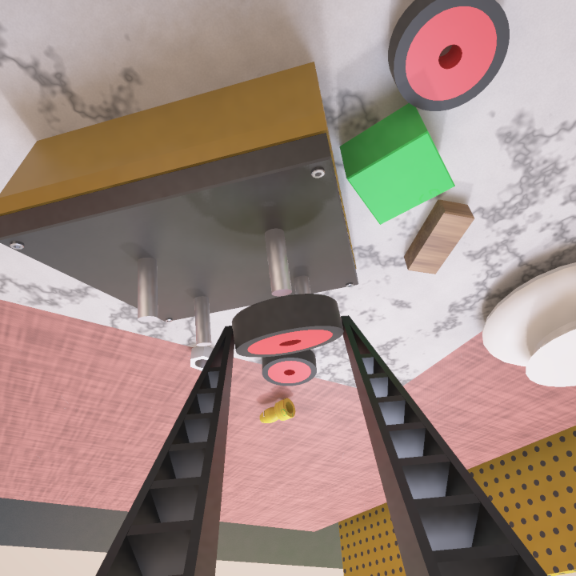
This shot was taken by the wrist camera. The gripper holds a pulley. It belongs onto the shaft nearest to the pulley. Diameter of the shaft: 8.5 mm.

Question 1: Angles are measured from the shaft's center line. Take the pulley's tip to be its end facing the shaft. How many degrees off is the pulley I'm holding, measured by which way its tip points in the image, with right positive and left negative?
-3.1°
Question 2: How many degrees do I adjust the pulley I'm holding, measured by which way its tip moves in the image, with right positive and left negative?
3.1°
